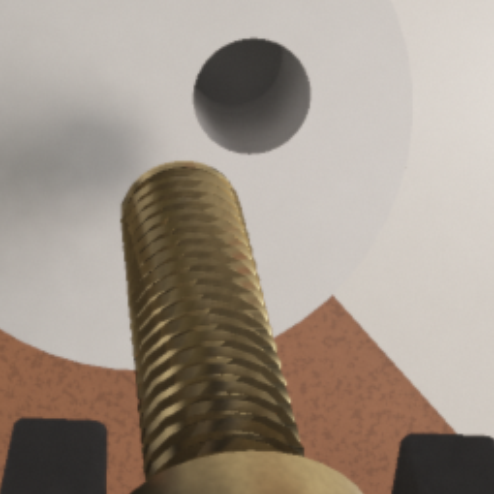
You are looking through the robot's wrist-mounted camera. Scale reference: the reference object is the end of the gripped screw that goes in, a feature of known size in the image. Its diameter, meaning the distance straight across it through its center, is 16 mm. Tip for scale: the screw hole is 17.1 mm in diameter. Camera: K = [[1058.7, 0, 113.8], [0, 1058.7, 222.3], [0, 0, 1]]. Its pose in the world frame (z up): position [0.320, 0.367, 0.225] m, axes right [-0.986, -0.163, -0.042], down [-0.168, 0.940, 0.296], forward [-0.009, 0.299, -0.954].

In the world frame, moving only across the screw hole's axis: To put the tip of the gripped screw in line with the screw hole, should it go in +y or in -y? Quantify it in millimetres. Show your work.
Move right ≈ 10.6 mm, along [-0.99, -0.16, 0.00]
Move down in the image ≈ -11.5 mm, along [-0.16, 0.99, 0.00]
y: 10.6 × -0.16 + -11.5 × 0.99 = -13.1 mm
So: -y, 13.1 mm
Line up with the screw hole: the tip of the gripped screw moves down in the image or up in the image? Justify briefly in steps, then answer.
Tip at (179, 208), screw hole at (251, 97)
Gap along the axis ≈ 18.8 mm
Pushed straight in, it lands at (177, 173)
Its miss has a component of 76.6 px down in the image
Scale that way ≈ 6.66 px/mm
Offset = 76.6 / 6.66 = 11.5 mm
So: up
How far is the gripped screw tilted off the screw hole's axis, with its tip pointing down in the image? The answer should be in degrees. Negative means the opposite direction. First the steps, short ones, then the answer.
Tip at (179, 208)
30 mm back along its center line: (205, 361)
If it were straight, that would be at (184, 289)
The difference has a component of 75.9 px down in the image
At about 8.67 px/mm, that's 75.9 / 8.67 = 8.8 mm
Its tail end leans asin(8.8 / 30) = 17° that way, so its tip points up in the image
So: -17
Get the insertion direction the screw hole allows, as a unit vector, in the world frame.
[0.00, 0.00, -1.00]
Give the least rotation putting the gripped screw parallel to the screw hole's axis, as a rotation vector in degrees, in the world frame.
[16, 7, 0]
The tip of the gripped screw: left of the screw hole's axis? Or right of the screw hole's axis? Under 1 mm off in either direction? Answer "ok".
left
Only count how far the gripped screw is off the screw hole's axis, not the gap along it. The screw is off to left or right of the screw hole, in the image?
Left
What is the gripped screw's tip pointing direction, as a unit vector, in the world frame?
[0.13, -0.27, -0.95]
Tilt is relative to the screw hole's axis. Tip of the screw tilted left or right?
Left
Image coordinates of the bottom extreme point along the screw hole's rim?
(249, 154)
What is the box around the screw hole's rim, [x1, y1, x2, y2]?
[192, 38, 310, 154]
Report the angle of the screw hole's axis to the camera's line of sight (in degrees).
12°
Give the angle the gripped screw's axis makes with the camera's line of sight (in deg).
34°
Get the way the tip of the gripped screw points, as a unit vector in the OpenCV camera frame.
[-0.04, -0.56, 0.83]
